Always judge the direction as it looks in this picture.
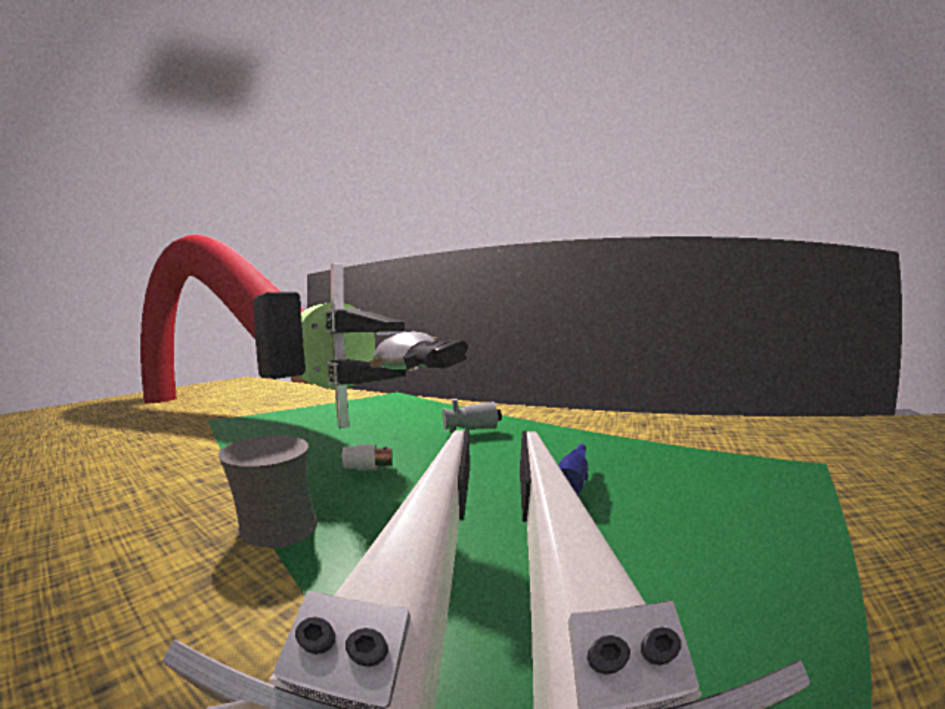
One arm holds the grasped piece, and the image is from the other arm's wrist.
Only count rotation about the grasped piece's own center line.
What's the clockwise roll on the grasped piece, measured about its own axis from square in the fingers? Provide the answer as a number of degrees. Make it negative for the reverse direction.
-16

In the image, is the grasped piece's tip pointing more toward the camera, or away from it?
toward
